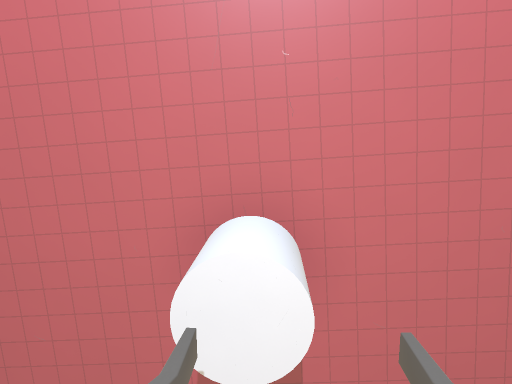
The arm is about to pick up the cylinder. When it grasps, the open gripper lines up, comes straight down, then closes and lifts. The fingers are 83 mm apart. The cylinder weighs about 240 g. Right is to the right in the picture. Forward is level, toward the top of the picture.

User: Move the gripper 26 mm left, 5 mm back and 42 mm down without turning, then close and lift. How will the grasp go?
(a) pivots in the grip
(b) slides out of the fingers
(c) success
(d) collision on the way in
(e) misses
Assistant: c

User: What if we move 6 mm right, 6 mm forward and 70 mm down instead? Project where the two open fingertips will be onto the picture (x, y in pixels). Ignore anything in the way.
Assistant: (230, 267) and (367, 269)

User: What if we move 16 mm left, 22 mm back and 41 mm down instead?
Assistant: (185, 335) and (338, 339)

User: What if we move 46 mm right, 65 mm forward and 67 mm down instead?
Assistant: (298, 171) and (446, 171)
